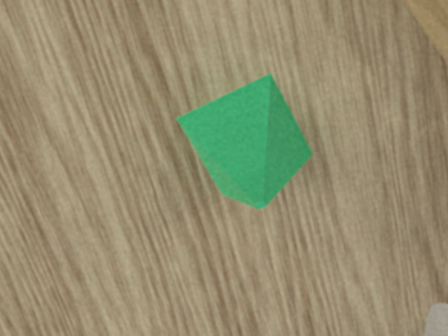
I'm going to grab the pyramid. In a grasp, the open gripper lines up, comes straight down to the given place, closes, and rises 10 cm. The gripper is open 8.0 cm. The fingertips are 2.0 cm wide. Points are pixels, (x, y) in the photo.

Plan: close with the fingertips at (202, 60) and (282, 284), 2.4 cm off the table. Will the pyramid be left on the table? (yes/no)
no
